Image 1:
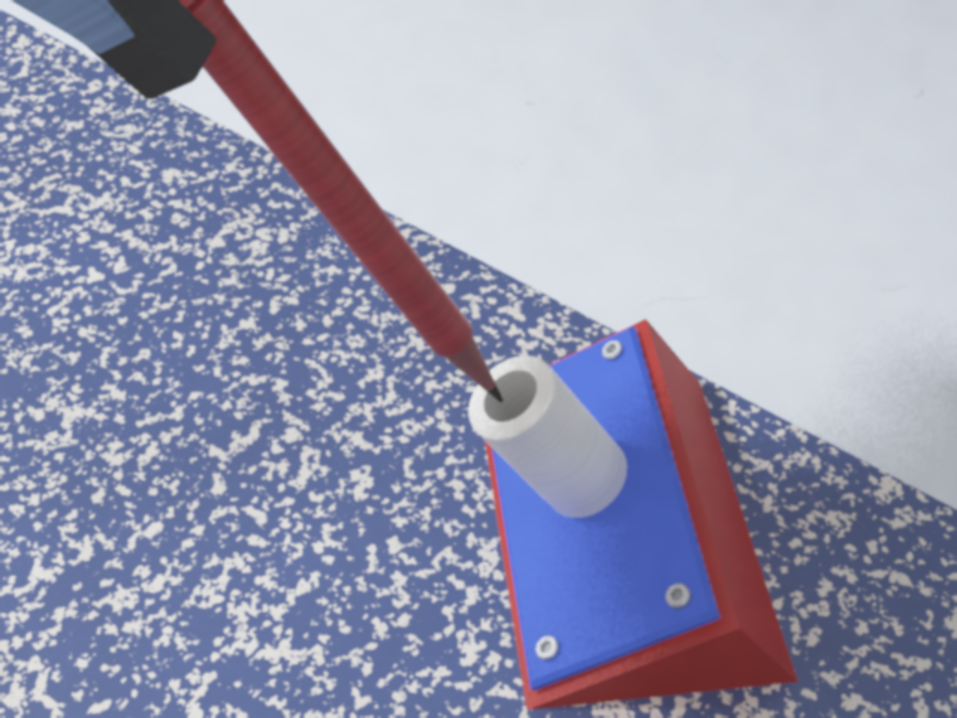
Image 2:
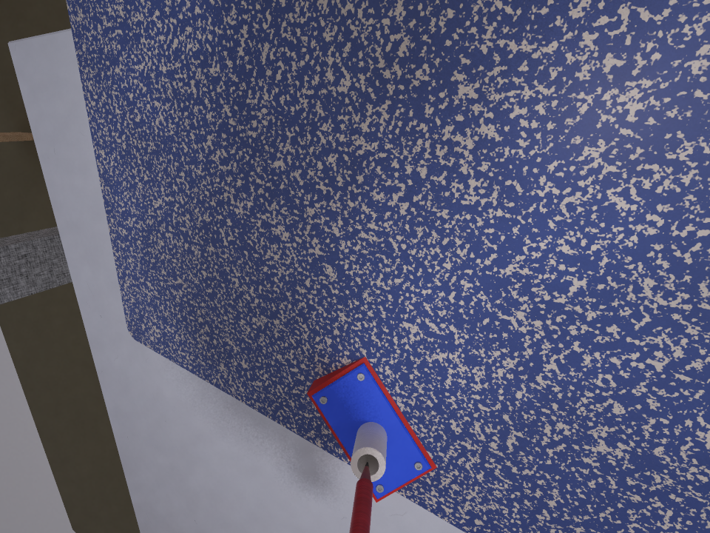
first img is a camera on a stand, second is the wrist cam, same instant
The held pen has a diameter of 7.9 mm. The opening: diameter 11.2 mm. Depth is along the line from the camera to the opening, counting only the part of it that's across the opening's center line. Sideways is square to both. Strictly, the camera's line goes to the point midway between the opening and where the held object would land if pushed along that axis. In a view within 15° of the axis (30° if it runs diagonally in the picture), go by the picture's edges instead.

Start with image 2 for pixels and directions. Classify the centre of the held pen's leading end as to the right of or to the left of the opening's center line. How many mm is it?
0.5 mm left
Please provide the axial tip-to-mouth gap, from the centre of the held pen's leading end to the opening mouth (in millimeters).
1.9
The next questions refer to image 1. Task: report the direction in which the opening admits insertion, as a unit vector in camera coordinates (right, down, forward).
[0.50, 0.55, 0.67]
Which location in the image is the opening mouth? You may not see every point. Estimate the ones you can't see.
(510, 395)
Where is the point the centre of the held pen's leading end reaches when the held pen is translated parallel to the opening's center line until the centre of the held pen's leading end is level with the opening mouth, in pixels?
(506, 406)
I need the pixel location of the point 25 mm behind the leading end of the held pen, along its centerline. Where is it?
(432, 312)
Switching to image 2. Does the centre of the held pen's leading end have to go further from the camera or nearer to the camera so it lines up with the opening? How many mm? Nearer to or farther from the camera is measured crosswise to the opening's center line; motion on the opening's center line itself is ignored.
2.2 mm further
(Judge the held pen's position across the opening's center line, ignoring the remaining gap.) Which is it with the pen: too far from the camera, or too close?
Too close to the camera, 2.2 mm.
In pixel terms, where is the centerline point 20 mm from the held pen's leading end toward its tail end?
(364, 489)
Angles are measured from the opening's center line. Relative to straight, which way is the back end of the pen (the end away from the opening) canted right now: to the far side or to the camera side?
Far side
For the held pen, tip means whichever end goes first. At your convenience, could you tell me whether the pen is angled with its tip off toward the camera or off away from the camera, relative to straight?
Toward
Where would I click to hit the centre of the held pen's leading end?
(367, 462)
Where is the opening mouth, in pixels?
(368, 465)
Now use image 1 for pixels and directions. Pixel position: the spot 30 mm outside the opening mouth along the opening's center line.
(421, 300)
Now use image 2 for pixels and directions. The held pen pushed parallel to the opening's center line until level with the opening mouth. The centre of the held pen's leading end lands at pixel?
(367, 460)
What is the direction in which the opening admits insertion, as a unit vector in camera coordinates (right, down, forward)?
[0.11, -0.02, 0.99]
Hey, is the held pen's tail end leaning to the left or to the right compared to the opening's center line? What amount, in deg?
1° right
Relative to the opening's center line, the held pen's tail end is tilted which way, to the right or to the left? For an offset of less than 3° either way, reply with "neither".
neither
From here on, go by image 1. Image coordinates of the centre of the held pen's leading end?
(501, 400)
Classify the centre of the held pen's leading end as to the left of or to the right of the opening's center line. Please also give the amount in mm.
1.8 mm left
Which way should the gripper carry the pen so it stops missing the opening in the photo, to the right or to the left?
It should carry it to the right.
